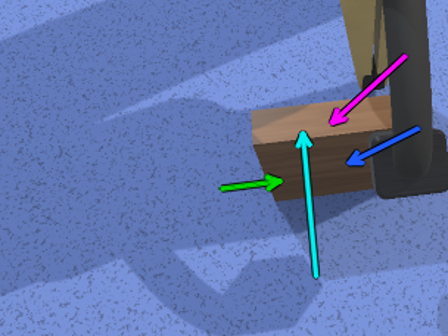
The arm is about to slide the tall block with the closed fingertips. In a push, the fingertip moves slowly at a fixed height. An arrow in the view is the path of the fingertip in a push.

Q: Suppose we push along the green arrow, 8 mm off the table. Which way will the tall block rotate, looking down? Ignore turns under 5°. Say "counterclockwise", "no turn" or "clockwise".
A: no turn
